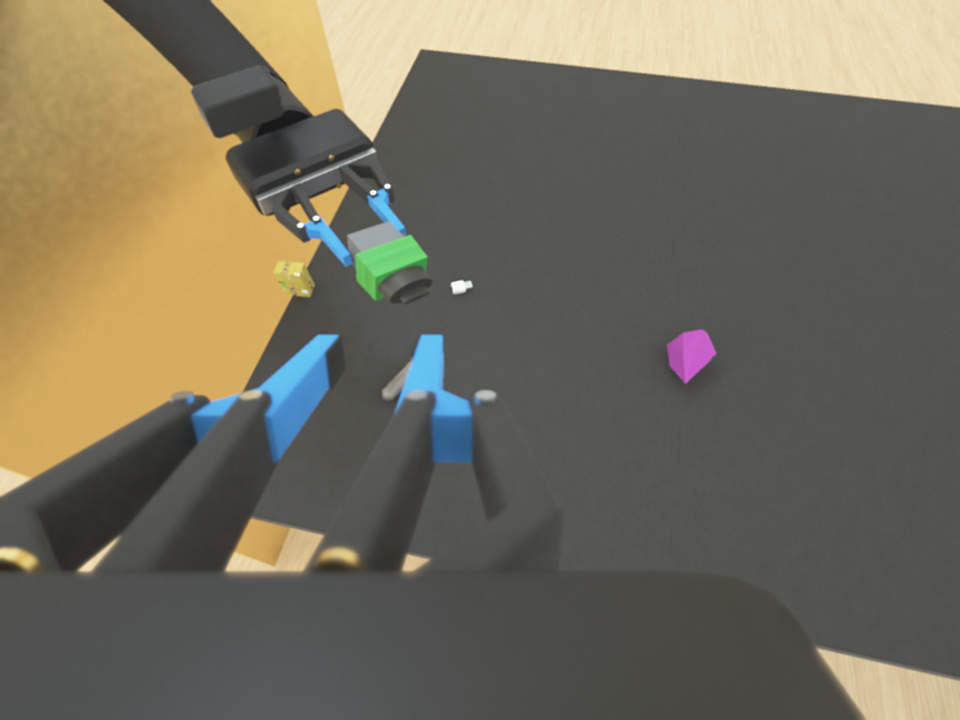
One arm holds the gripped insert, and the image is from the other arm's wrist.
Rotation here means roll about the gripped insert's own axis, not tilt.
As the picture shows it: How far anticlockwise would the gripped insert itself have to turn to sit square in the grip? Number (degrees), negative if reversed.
+10
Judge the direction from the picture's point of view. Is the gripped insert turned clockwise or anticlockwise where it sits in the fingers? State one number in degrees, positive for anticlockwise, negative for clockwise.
-10
